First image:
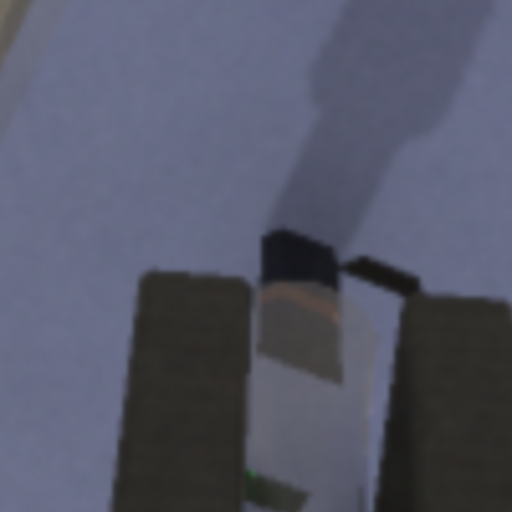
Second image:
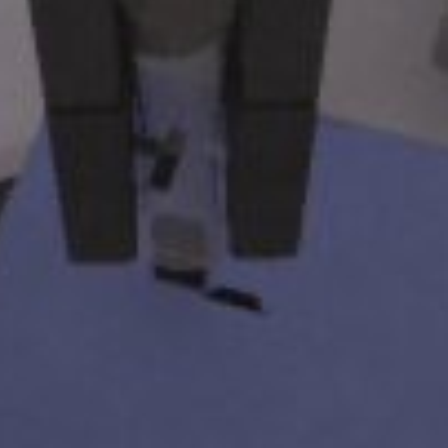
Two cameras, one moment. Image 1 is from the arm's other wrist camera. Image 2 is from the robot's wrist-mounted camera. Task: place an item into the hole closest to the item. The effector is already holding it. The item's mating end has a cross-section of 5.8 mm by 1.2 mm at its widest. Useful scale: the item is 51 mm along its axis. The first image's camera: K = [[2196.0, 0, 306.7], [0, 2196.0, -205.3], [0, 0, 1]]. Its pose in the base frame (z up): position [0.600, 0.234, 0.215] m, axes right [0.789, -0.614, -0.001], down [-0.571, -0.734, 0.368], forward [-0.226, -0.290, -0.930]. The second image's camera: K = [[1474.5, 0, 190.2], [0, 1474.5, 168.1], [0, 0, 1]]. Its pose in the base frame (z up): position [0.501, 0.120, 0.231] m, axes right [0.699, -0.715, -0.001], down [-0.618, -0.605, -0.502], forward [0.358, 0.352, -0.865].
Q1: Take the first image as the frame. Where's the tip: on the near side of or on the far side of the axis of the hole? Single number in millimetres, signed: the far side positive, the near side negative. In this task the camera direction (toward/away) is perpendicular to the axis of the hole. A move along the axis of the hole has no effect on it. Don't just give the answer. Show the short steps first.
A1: The first image: tip at (304, 243), hole at (385, 276)
The second image: tip at (181, 281), hole at (236, 298)
Let g be the gap along the axis, d the offset away from the first image's camera, and s the offset to the right in the first image
s ≈ -5.4 mm
In the first image it looks -2.4 mm out along the axis: 0.56 g + 0.83 d + 0.03 s = -2.4
In the second image it looks 1.5 mm out along the axis: 0.43 g - 0.88 d + 0.21 s = 1.5
Solving: g = 0.3 mm, d = -2.9 mm
=> -2.9
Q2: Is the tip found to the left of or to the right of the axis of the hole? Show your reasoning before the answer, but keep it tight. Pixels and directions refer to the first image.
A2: Tip at (304, 243), hole at (385, 276)
Gap along the axis ≈ 0.2 mm
Pushed straight in, it lands at (304, 242)
Its miss has a component of 80.1 px left
Scale that way ≈ 14.86 px/mm
Offset = 80.1 / 14.86 = 5.4 mm
=> Left
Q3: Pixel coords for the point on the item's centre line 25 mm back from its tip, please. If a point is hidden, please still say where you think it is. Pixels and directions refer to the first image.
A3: (303, 490)
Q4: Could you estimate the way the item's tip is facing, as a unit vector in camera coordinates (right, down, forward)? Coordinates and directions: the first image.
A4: [0.00, -0.37, 0.93]
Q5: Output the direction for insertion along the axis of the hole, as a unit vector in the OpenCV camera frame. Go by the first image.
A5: [0.00, -0.37, 0.93]
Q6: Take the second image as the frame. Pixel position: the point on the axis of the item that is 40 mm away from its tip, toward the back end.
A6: (178, 71)
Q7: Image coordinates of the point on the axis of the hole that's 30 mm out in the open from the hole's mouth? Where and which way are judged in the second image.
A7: (244, 153)
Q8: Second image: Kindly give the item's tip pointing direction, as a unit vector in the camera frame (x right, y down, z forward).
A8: [0.00, 0.50, 0.86]
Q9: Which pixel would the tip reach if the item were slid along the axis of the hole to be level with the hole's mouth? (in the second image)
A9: (181, 281)
